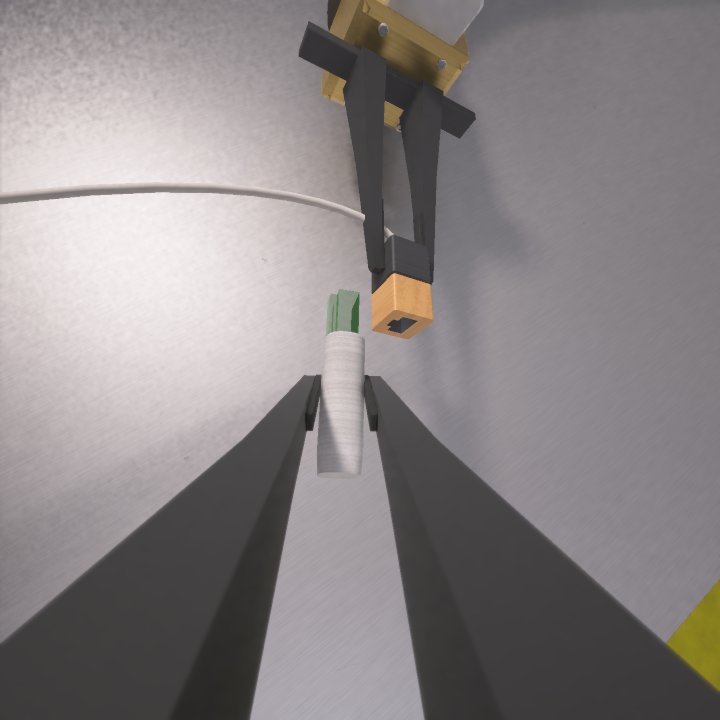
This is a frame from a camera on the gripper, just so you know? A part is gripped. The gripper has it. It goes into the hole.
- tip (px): (345, 299)
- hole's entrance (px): (402, 325)
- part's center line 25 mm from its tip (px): (342, 370)
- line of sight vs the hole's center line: 61.6°
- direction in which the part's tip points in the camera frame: [0.02, -0.93, 0.38]
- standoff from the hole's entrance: 5.0 mm
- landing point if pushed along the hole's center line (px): (345, 286)
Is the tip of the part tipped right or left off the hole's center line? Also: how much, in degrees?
1.1° right
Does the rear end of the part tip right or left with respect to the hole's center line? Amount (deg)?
1.1° left
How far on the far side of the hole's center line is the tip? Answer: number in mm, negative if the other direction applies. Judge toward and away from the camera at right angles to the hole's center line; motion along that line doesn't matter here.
-27.8
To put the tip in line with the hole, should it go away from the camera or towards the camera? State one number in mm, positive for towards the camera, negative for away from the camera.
-27.8
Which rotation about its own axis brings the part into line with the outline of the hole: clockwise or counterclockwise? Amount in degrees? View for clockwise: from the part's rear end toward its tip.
13.1° clockwise
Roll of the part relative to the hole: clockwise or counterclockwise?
counterclockwise
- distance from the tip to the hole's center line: 34.2 mm
